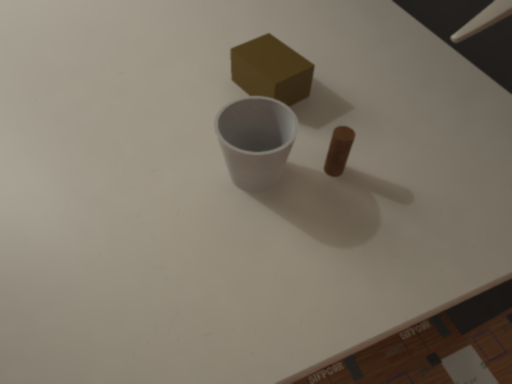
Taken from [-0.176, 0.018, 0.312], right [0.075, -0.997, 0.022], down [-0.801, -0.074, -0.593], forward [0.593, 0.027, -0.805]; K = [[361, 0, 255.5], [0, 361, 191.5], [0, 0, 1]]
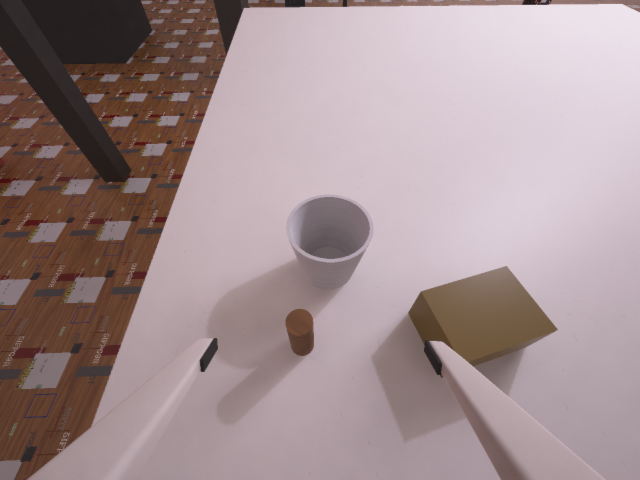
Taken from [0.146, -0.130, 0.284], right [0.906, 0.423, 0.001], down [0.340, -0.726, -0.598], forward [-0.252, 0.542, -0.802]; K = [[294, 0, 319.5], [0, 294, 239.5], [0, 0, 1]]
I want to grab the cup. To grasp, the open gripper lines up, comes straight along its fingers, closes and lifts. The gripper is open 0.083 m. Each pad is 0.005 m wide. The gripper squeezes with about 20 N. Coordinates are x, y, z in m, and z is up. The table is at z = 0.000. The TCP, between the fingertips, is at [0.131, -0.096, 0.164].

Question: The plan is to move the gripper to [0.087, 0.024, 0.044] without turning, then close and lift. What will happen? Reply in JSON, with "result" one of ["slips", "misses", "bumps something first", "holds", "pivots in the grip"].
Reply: {"result": "holds"}

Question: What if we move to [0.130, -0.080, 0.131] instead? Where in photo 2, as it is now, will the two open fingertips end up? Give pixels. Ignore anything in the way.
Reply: [252, 335] and [411, 337]

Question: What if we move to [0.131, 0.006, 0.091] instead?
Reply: [322, 253] and [428, 254]

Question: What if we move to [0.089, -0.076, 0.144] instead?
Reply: [186, 287] and [342, 289]
